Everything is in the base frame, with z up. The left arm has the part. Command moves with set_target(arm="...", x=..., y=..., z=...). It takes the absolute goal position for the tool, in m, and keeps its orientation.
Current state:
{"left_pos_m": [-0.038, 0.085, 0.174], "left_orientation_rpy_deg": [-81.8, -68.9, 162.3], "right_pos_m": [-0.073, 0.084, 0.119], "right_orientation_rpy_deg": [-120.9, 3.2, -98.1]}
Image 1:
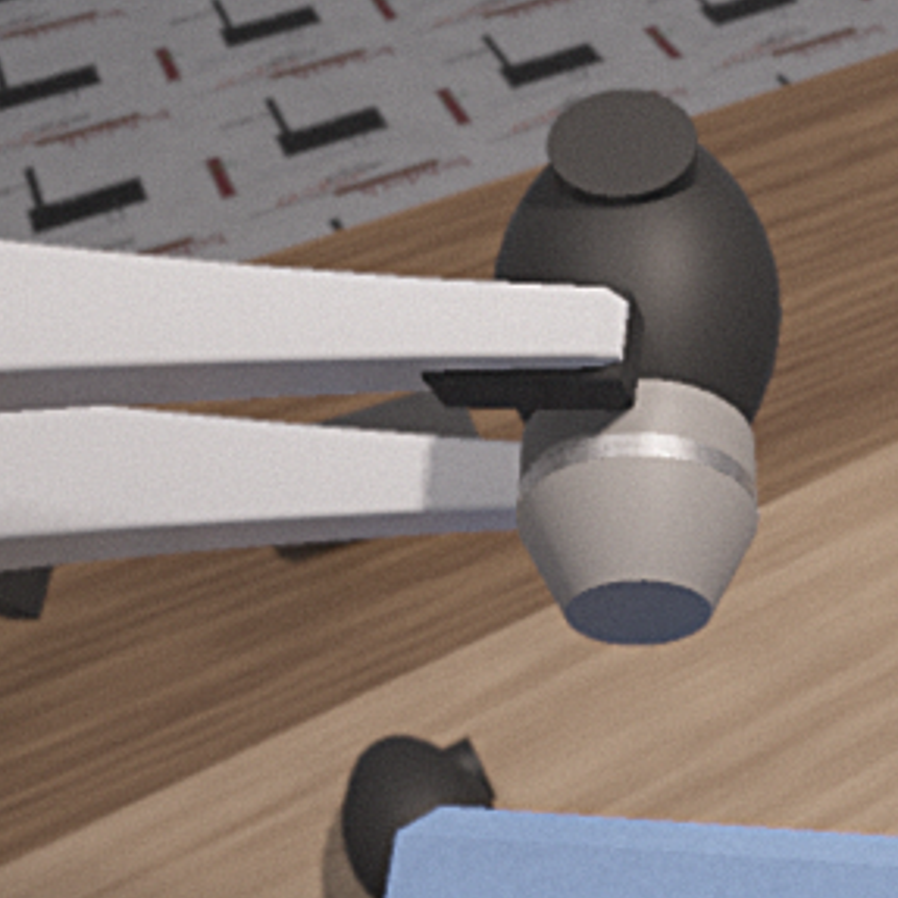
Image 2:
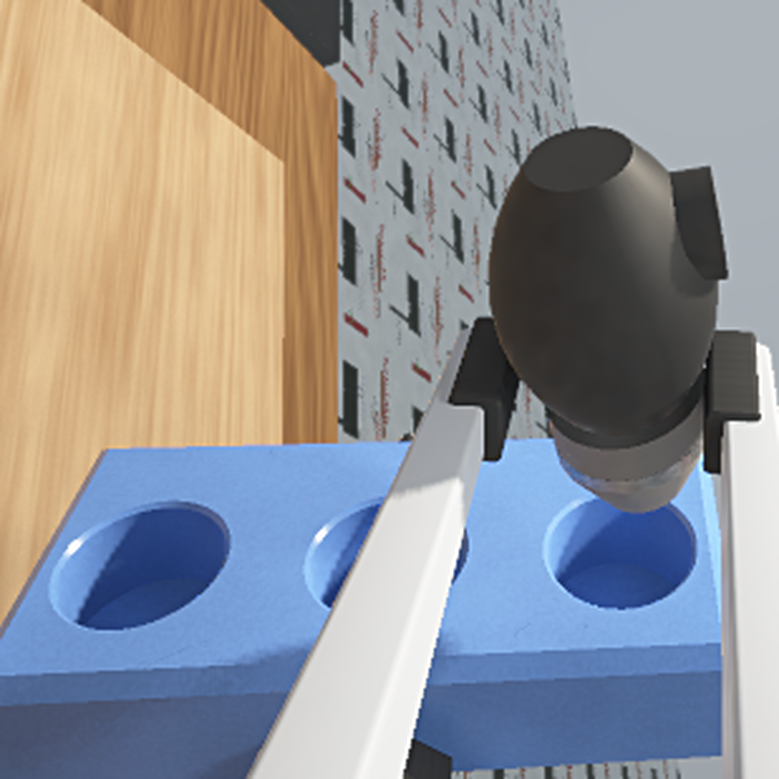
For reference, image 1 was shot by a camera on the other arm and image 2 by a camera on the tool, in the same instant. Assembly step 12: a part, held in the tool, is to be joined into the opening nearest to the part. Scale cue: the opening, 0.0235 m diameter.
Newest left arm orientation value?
[-81.8, -68.9, 162.3]

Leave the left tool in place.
set_target(arm="left", x=-0.038, y=0.085, z=0.174)
